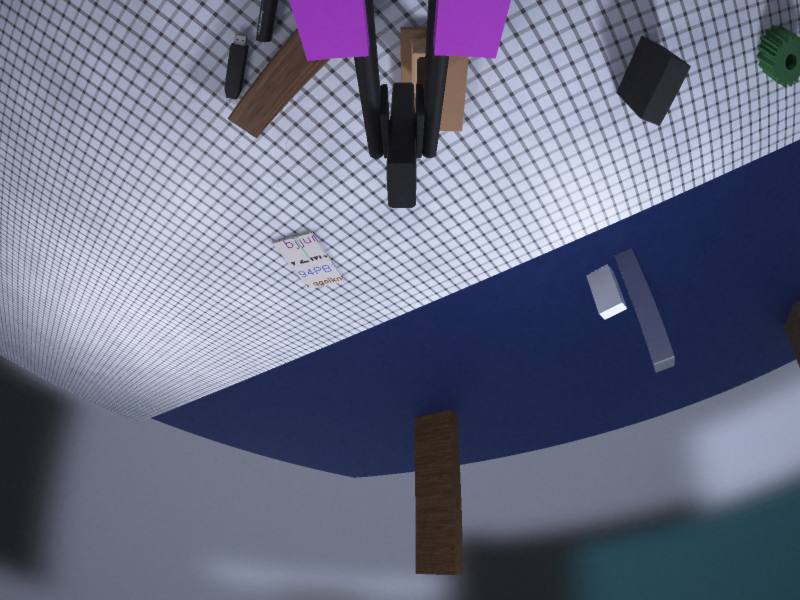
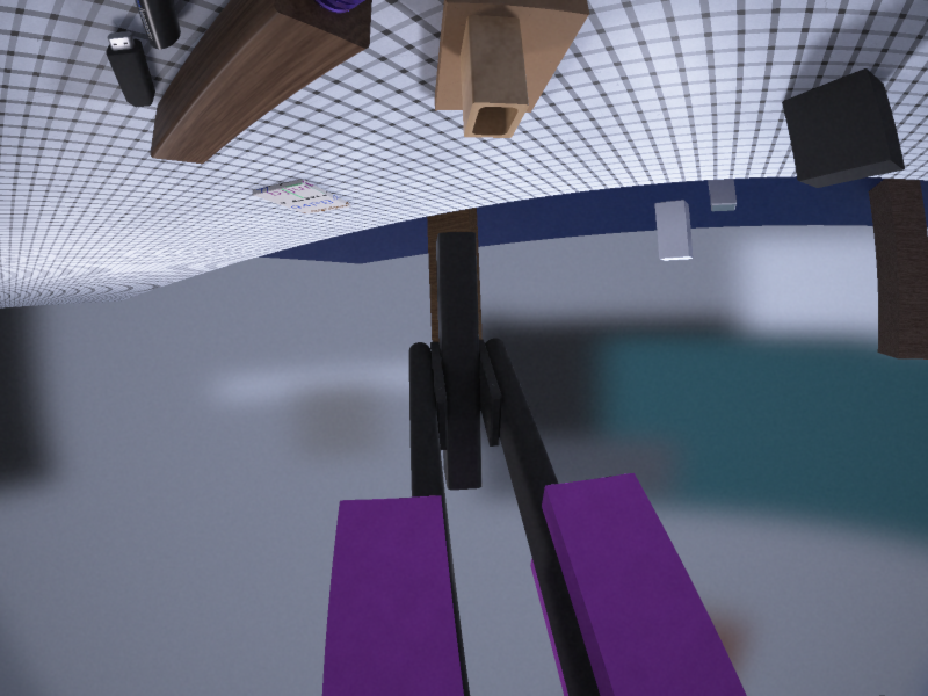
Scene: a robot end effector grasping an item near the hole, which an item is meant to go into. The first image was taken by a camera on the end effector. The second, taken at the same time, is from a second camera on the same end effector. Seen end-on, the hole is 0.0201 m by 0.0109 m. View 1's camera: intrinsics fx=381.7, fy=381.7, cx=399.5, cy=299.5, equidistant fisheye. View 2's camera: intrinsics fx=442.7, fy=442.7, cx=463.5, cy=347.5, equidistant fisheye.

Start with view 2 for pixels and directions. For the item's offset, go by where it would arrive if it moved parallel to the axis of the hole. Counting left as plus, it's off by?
12.6 mm
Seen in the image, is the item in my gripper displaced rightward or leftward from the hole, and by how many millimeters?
Leftward, 12.6 mm
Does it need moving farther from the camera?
Yes.
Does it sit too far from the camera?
No.
